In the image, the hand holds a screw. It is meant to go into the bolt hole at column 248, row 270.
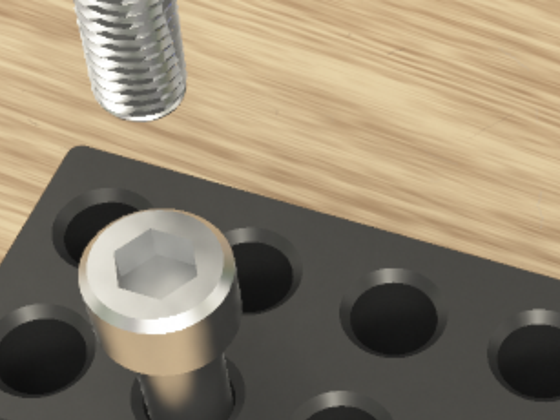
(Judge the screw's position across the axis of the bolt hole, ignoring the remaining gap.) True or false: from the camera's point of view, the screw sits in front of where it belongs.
False
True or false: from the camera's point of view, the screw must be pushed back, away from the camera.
False
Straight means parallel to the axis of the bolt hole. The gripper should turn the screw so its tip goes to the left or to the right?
So the tip goes to the right.
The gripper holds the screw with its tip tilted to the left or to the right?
The tip is tilted to the left.
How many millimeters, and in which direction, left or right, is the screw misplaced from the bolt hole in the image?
12.8 mm, left
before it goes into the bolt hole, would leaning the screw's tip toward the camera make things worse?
no
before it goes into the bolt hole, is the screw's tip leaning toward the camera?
no
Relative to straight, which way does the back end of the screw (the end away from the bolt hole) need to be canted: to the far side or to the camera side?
Far side
